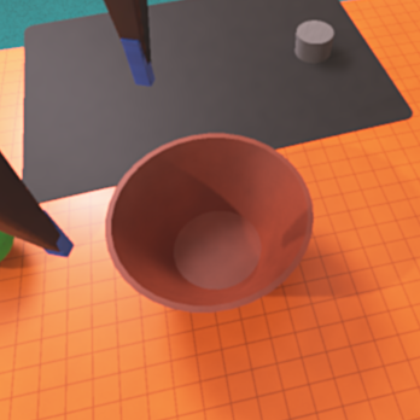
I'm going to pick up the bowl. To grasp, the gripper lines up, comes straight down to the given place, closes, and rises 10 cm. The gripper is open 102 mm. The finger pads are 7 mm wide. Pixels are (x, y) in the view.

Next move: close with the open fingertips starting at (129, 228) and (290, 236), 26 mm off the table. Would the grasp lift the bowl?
No
